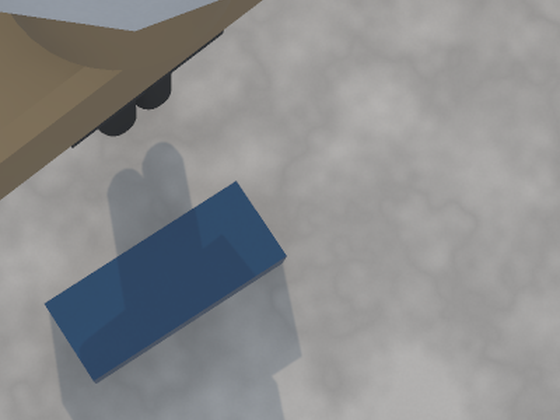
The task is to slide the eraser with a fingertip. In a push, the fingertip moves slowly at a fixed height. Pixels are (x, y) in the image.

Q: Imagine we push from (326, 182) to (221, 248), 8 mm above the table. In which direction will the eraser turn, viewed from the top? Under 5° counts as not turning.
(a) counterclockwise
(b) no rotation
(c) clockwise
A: b
